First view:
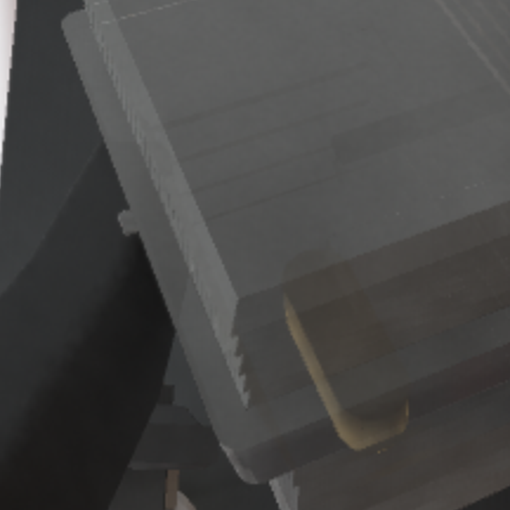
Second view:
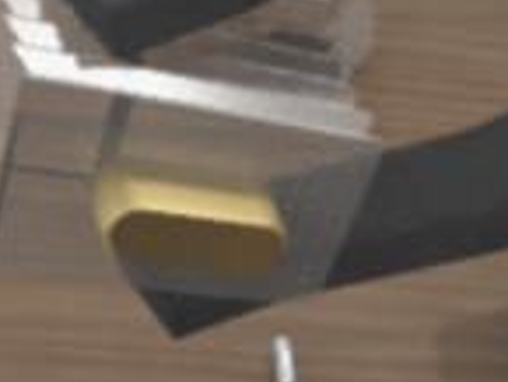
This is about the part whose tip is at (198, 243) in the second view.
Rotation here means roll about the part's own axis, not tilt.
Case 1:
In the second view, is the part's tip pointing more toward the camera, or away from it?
Toward
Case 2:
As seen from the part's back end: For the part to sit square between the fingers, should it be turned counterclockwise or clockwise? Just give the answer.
Clockwise
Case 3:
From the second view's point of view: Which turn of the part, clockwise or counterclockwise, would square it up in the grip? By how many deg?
Counterclockwise, 24.2°
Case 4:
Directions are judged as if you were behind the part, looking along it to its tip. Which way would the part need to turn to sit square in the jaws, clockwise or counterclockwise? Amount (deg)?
Clockwise, 24.2°
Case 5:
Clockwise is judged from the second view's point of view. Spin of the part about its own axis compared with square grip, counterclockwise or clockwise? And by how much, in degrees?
Clockwise, 24.2°
